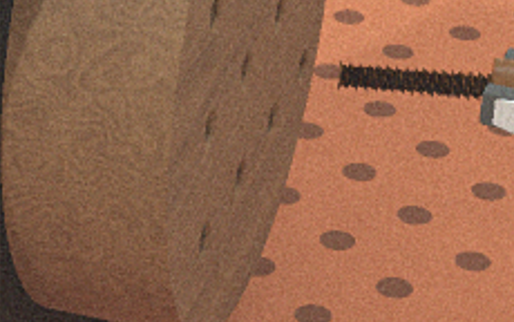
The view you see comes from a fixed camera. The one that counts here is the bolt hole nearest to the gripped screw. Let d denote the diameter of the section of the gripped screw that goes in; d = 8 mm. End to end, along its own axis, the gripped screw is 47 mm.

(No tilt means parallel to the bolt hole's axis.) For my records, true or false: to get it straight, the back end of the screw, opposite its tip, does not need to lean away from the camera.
True

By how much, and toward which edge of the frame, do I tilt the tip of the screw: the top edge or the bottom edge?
5.9° toward the top edge

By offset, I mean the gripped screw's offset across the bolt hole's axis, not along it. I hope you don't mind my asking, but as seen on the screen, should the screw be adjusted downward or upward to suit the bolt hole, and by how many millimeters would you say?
Downward, 3.0 mm

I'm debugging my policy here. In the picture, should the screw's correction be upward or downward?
Downward

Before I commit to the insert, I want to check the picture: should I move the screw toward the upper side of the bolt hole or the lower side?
Move it toward the lower side in the picture.
